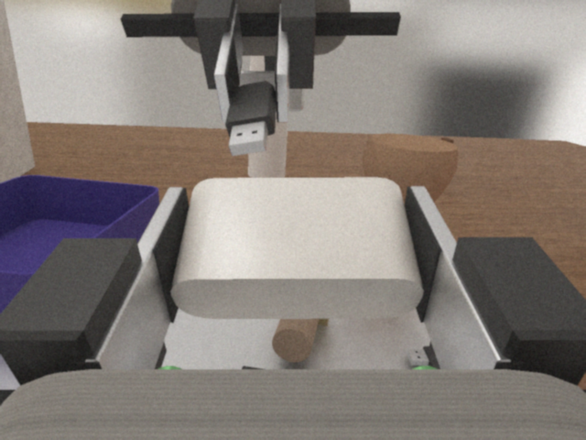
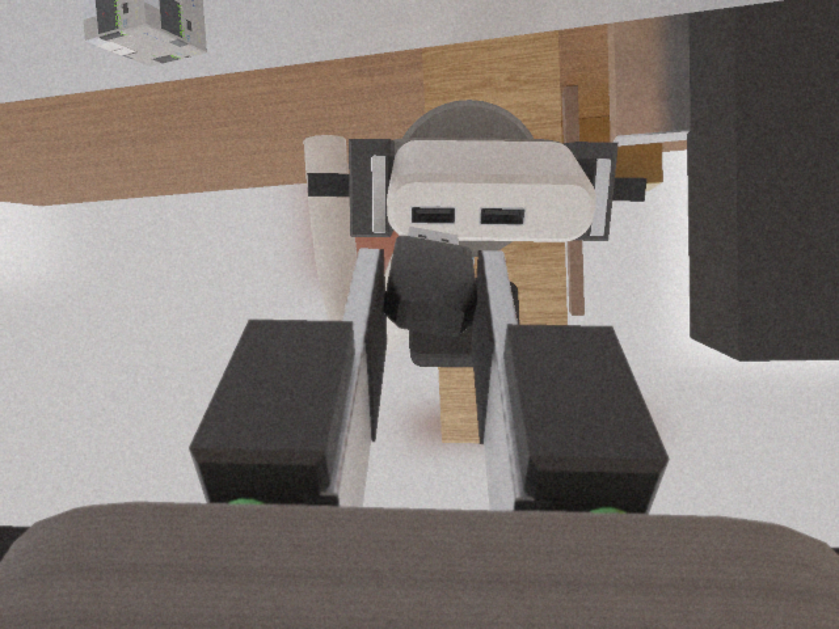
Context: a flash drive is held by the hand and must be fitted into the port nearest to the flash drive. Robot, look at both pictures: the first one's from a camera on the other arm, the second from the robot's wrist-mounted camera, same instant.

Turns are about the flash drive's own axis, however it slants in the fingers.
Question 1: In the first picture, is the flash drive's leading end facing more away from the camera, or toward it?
toward

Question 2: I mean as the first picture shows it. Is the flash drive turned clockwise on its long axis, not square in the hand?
no

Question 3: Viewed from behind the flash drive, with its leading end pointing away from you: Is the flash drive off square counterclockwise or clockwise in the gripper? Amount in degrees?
10° clockwise

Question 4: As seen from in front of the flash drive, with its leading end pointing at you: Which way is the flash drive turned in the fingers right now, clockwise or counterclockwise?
counterclockwise

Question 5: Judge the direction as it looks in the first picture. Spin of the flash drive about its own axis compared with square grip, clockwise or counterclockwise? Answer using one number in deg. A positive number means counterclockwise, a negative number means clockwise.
10

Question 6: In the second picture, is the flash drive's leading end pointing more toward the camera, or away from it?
away
